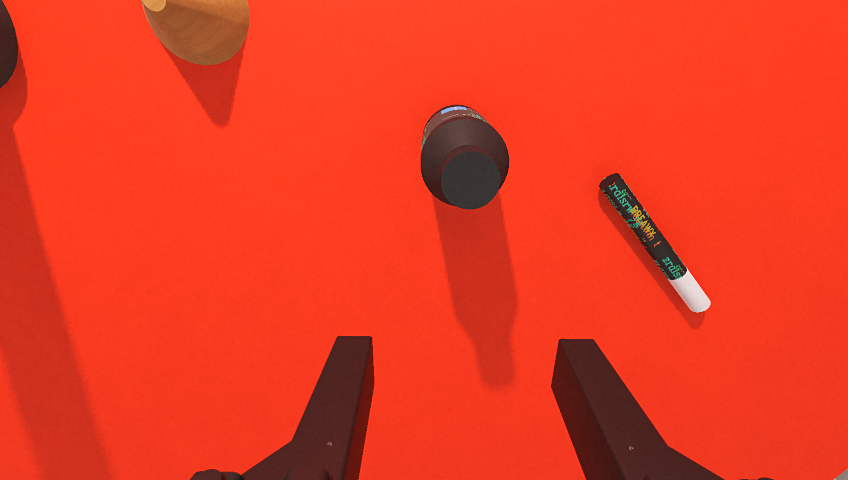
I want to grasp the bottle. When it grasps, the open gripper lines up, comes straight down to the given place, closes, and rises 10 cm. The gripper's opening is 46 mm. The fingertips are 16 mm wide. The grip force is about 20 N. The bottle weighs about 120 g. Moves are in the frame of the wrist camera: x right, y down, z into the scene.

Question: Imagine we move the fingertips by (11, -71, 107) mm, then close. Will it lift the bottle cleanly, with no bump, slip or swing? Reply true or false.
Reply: true

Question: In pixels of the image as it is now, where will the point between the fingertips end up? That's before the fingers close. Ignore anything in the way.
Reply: (466, 161)

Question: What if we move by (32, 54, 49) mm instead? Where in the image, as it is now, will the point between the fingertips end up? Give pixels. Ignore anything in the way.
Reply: (538, 469)

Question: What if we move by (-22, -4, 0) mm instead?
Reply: (378, 346)

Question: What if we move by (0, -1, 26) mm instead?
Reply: (456, 335)

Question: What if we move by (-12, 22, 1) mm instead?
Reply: (417, 447)

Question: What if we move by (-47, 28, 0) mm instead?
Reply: (279, 474)

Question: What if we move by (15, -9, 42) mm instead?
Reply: (495, 303)
